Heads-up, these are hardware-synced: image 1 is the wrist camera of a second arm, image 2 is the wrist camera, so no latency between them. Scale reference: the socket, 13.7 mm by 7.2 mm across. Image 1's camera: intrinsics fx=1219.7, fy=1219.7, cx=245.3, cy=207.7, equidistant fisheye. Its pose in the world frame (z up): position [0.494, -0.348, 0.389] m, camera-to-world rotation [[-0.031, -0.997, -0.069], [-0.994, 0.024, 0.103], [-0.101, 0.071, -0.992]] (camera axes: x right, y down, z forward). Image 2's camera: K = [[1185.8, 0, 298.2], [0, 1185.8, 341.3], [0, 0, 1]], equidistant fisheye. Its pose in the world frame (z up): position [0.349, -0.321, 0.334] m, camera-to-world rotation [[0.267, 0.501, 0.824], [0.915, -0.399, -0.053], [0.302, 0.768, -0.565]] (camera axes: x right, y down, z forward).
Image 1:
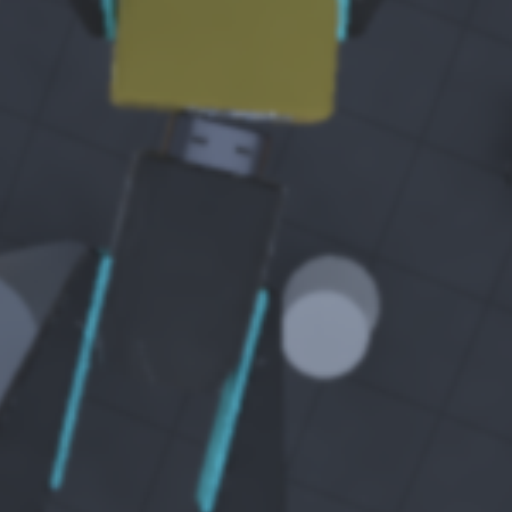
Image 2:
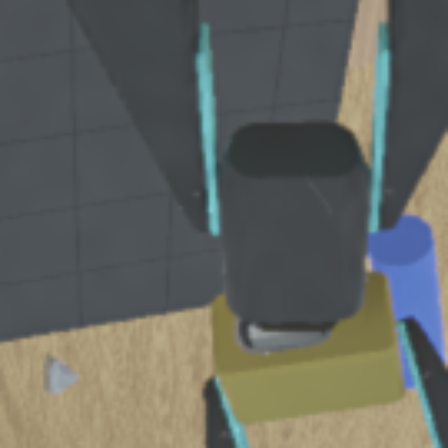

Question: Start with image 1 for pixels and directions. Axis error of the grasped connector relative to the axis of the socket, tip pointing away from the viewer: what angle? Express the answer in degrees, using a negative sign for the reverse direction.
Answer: -5
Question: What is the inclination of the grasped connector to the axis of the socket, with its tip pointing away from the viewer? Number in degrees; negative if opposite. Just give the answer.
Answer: -5
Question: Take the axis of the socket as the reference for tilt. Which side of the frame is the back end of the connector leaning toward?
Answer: Left
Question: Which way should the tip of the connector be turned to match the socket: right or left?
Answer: Left
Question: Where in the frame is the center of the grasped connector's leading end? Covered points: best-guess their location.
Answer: x=222, y=122
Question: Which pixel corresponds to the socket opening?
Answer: x=238, y=114
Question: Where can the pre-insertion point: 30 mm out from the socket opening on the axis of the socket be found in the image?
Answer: x=220, y=341
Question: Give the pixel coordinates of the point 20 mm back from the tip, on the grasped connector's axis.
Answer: x=185, y=268
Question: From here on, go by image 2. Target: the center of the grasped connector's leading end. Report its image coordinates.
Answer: x=295, y=314
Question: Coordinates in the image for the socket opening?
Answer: x=283, y=324
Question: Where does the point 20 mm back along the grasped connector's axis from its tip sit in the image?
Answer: x=294, y=226
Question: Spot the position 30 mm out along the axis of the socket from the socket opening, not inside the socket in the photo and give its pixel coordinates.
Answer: x=247, y=209
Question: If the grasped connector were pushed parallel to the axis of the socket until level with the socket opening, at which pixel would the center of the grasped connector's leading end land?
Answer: x=296, y=318
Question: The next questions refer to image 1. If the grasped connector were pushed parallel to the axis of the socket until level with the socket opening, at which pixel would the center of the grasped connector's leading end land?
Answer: x=223, y=113
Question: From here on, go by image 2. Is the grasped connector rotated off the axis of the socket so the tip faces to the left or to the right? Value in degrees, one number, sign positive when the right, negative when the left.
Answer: -10
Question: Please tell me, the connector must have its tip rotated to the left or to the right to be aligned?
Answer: To the right.
